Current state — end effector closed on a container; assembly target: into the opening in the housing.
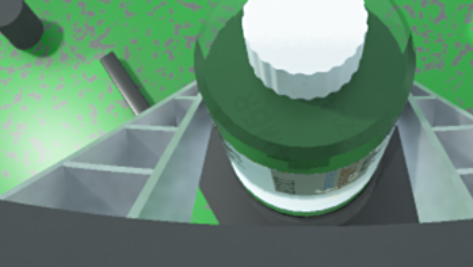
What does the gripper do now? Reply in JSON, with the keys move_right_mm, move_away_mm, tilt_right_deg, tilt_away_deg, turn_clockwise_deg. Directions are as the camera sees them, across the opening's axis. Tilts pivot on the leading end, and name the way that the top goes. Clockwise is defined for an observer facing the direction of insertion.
{"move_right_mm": 0.4, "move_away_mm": 3.2, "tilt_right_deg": -3, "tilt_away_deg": 0, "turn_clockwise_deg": 0}
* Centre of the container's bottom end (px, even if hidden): (304, 145)
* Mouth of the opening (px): (306, 147)
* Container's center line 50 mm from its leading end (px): (304, 84)
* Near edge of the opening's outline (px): (317, 217)
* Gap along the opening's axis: 13.7 mm
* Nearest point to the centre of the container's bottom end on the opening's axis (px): (304, 136)
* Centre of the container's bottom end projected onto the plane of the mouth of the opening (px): (306, 156)
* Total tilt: 2.6 degrees
